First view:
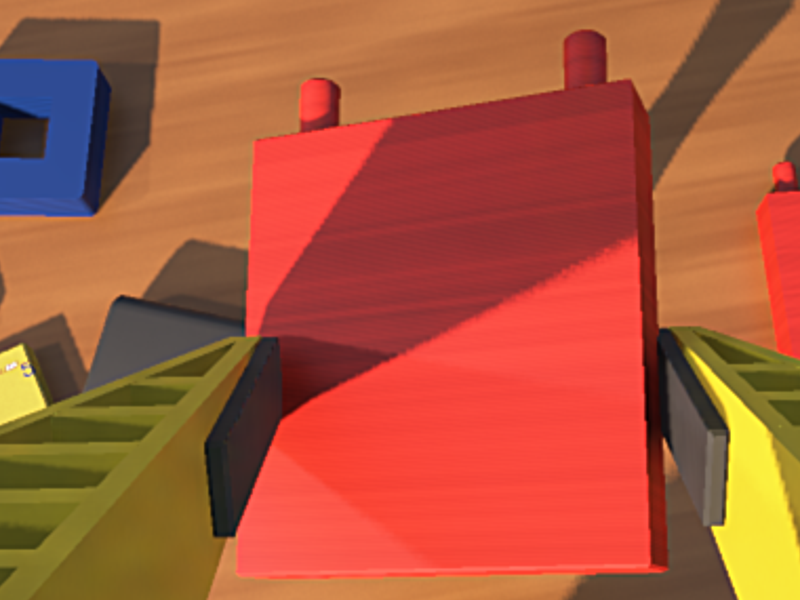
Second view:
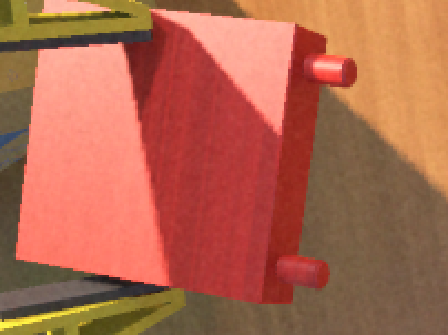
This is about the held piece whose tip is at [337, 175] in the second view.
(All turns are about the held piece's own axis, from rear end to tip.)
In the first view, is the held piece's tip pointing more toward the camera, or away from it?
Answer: Away
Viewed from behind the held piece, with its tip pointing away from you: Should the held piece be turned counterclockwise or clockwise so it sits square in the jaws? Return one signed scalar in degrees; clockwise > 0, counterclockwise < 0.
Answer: 19.8
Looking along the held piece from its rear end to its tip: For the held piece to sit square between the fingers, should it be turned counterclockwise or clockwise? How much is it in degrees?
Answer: Clockwise, 19.8°
